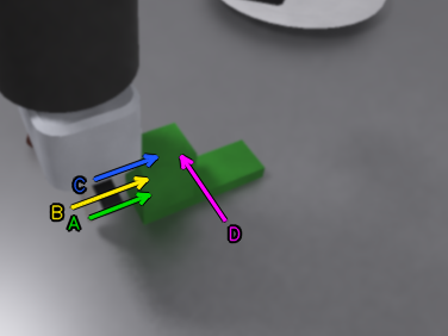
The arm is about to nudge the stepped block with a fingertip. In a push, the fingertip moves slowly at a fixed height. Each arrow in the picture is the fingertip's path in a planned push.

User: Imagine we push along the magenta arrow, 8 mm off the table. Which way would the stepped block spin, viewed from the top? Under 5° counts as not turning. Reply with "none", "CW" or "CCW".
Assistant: CCW

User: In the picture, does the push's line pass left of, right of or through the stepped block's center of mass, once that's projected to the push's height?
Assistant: Right of it

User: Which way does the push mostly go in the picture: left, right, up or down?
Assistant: up

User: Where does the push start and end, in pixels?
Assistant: From (224, 220) to (182, 157)
